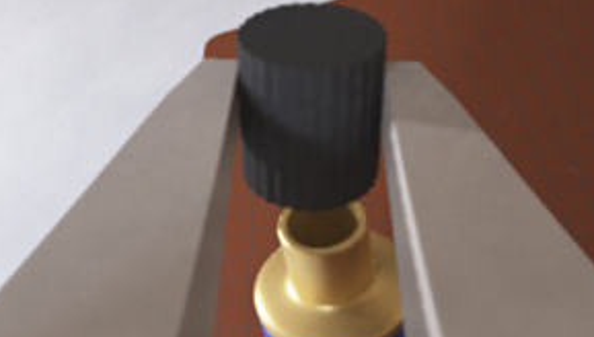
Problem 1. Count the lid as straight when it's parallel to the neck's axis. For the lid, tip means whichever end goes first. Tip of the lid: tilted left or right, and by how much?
Left by 9°
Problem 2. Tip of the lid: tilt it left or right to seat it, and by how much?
Right by 9°
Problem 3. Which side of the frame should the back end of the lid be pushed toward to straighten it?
Left
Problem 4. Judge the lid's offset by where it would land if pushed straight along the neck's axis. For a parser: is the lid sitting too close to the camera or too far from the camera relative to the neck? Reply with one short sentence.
It is too close to the camera.
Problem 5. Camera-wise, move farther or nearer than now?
Farther
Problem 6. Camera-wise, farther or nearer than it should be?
Nearer
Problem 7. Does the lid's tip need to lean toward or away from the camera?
It needs to lean away from the camera.
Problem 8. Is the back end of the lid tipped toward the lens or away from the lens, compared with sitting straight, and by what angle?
Away from the lens, 4°
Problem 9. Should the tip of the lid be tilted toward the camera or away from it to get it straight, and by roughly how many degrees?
Away from the camera, 4°
